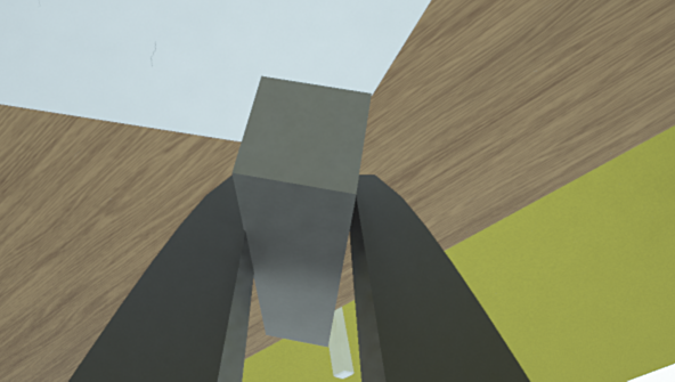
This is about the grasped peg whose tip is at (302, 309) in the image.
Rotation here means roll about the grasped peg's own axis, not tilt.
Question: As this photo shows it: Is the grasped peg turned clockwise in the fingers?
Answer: Yes
